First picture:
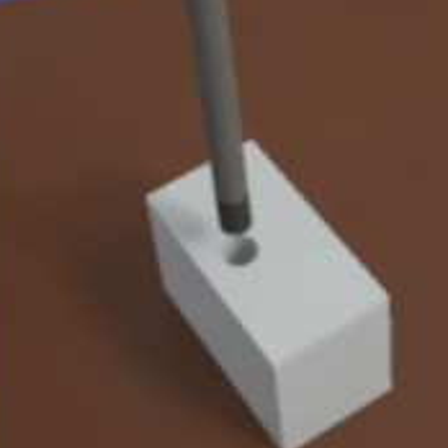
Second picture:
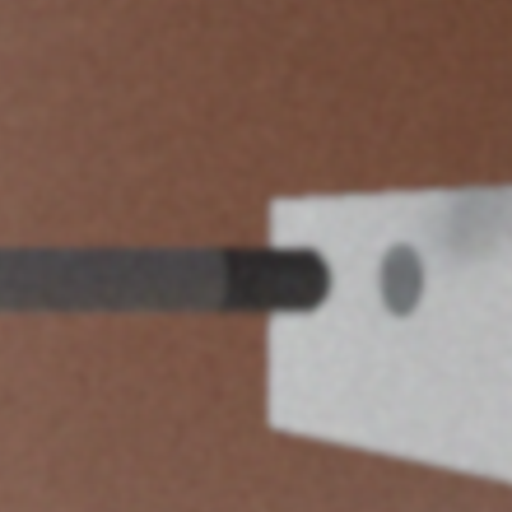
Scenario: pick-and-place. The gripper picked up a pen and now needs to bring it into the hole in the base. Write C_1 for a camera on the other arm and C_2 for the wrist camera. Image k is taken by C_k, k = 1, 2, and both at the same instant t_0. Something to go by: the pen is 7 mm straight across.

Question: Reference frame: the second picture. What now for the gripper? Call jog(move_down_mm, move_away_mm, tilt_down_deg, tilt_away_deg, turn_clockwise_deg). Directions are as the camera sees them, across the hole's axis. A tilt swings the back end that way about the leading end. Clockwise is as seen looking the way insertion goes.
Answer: jog(0.0, 0.0, 0, 0, 0)
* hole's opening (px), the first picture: [239, 250]
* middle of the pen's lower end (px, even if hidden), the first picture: [236, 225]
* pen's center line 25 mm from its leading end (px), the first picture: [224, 144]
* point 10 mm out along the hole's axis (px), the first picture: [235, 220]
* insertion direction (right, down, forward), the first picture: [0.09, 0.75, 0.65]
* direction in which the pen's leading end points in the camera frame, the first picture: [0.09, 0.75, 0.65]
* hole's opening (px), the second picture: [400, 279]
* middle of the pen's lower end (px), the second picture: [319, 279]
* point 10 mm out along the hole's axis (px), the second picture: [305, 279]
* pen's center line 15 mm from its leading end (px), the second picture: [177, 279]
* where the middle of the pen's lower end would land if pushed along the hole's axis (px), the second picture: [400, 279]
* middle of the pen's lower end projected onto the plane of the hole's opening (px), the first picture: [239, 250]
